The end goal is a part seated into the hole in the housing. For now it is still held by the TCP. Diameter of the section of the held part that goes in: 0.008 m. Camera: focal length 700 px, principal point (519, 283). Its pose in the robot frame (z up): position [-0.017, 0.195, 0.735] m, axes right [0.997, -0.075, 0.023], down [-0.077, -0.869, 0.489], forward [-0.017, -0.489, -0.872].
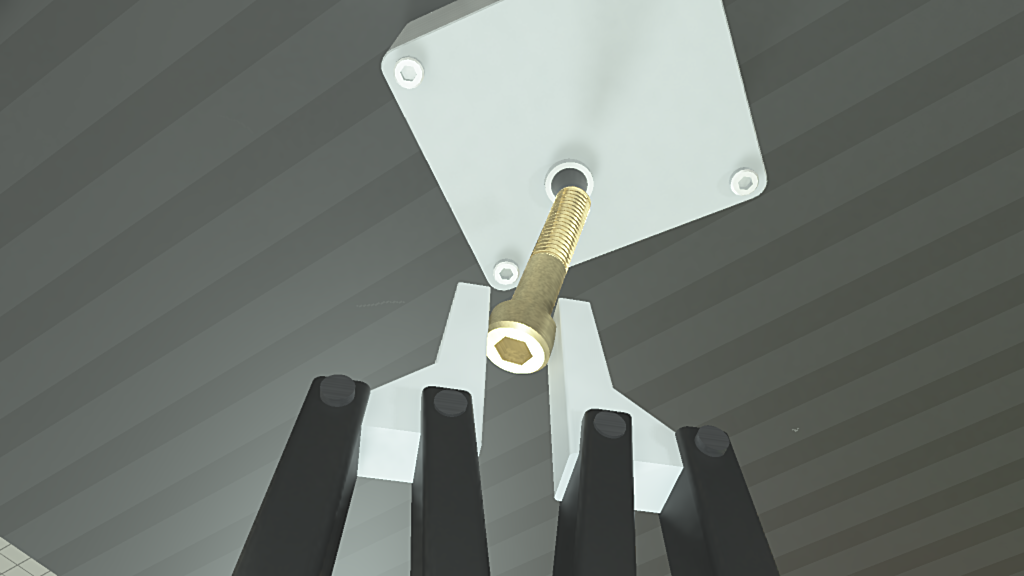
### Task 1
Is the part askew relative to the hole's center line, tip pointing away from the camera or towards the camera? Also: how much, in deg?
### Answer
7 degrees towards

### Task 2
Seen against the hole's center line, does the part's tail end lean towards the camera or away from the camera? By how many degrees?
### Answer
7 degrees away

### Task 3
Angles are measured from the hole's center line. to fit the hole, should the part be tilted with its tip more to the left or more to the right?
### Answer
left

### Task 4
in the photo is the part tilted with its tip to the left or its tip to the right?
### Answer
right

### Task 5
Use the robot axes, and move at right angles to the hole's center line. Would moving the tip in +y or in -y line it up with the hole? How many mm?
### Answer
0.5 mm +y

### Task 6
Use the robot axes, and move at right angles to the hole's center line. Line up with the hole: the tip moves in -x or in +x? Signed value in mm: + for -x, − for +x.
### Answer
+0.3

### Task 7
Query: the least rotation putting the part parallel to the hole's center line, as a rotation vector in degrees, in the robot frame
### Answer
[-10, 18, 0]

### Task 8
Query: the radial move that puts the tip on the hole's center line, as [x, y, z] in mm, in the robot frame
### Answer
[-0.3, 0.5, 0.0]

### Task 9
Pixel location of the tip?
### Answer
(573, 200)

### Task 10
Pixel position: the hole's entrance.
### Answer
(569, 185)

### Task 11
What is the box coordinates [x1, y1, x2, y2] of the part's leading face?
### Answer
[556, 186, 591, 215]

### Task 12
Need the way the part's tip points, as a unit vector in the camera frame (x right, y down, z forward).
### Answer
[0.28, -0.63, 0.72]

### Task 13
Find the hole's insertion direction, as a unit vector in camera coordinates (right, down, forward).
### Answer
[-0.02, -0.49, 0.87]

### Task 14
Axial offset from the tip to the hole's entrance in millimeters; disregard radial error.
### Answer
8.0 mm

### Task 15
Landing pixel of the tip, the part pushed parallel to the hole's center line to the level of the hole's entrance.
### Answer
(570, 187)
